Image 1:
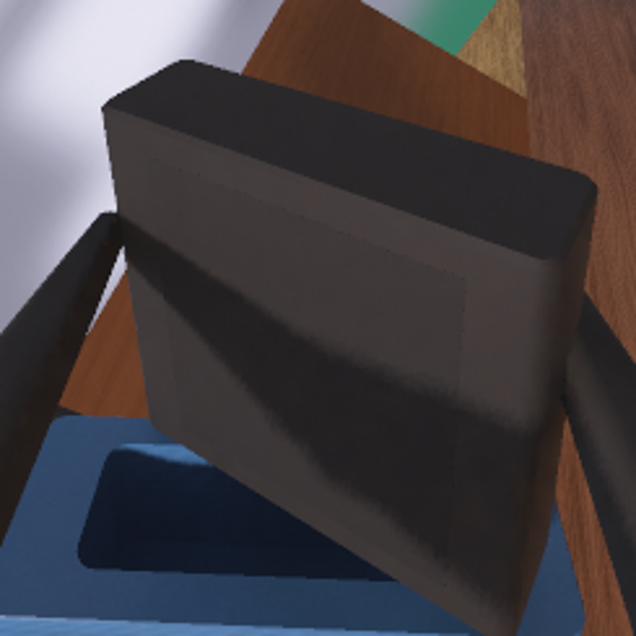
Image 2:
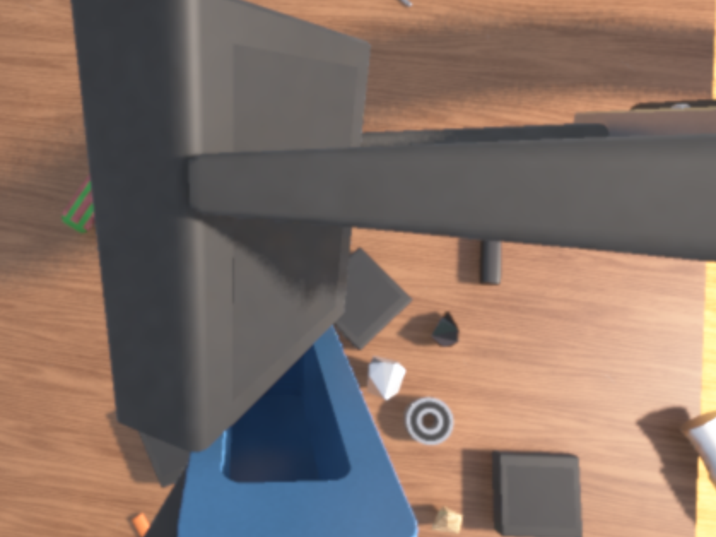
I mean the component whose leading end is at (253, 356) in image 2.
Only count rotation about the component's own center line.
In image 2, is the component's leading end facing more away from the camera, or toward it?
Away

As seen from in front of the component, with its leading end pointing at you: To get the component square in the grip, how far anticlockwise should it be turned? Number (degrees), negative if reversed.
-31
